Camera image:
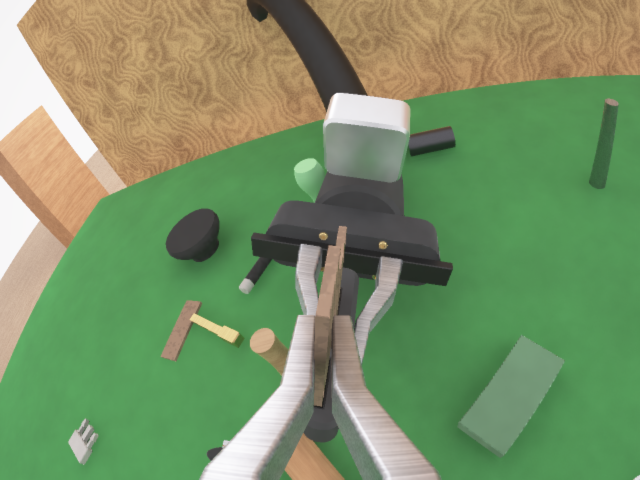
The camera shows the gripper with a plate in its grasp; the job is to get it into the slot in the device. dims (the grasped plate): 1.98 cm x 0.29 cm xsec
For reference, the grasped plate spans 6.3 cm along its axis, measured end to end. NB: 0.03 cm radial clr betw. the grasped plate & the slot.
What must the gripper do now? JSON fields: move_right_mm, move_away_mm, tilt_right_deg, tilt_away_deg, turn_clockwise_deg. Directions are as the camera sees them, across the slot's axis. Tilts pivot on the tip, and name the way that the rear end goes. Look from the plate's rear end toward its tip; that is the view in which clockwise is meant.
{"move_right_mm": 0.1, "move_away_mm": 0.0, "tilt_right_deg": 0, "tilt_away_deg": 0, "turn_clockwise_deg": 0}

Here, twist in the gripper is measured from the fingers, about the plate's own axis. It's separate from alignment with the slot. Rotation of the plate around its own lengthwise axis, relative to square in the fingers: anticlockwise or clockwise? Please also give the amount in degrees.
7.6° clockwise

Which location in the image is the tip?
(321, 381)

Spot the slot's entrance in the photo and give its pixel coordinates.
(322, 381)

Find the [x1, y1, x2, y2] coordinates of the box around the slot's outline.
[313, 356, 330, 407]

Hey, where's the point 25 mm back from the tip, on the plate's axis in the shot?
(323, 353)

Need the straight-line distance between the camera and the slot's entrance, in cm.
12.8 cm

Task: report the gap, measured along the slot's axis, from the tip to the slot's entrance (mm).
0.1

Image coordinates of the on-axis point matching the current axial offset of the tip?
(322, 381)

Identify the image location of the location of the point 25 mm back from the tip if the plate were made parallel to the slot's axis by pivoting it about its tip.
(323, 353)
